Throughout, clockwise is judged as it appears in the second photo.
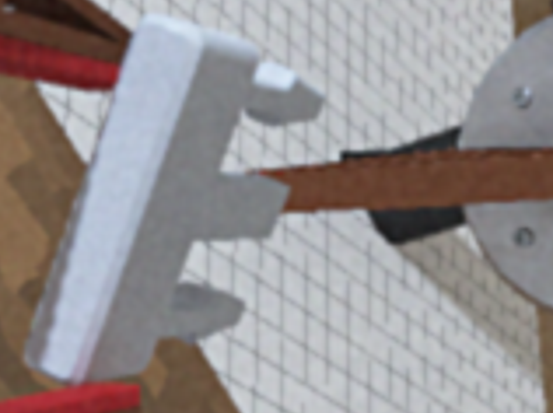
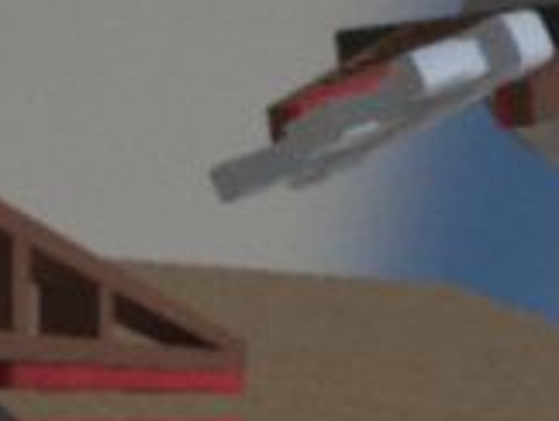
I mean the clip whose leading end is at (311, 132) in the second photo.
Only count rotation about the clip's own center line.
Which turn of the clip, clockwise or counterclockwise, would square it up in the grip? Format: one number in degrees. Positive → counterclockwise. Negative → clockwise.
-23
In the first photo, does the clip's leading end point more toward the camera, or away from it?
away
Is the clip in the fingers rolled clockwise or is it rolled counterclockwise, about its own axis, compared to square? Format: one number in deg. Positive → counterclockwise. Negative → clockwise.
23
